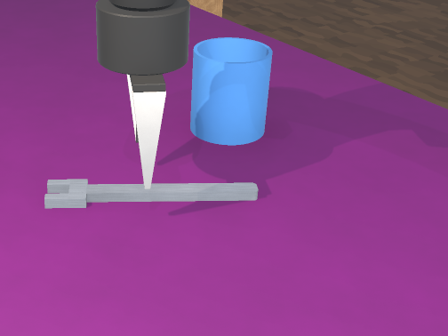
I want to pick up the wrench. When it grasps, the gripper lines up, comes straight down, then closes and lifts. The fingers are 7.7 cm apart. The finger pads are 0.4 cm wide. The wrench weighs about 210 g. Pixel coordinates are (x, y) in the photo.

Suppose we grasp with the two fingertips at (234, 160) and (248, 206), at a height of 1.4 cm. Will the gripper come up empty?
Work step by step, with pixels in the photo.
Way in: clear.
Between the pads: nothing. They close 0.6 cm short of it.
Answer: Yes.
